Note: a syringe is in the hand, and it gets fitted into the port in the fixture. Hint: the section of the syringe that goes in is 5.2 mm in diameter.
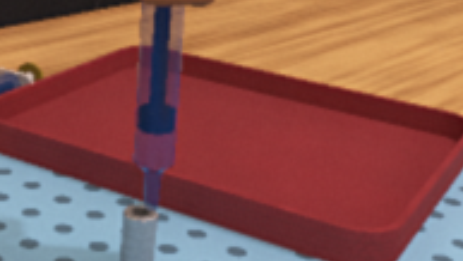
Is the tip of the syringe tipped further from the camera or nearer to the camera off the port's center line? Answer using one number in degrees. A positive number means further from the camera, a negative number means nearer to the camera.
0
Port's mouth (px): (140, 211)
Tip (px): (151, 207)
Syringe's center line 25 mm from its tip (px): (155, 129)
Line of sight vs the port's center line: 64 degrees
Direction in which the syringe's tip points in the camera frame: [-0.02, 0.96, 0.28]
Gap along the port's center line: 1.6 mm
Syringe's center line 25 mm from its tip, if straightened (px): (157, 129)
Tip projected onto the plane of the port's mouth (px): (150, 212)
